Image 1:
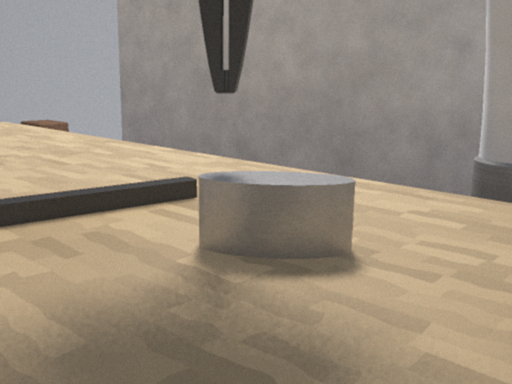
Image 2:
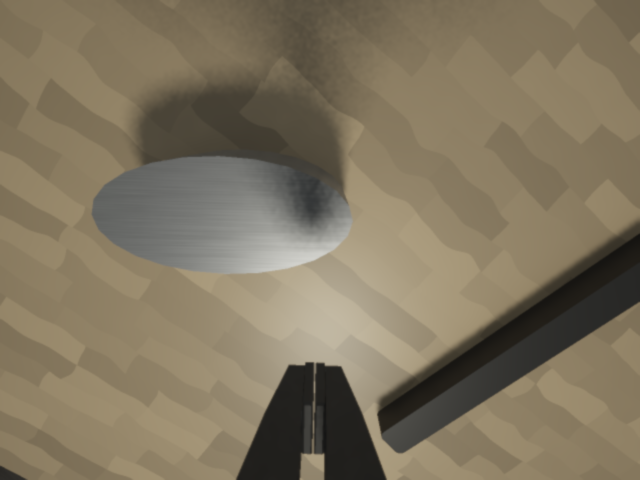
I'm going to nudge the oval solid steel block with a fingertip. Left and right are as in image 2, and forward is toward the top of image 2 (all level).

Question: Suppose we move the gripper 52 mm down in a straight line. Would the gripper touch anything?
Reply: No
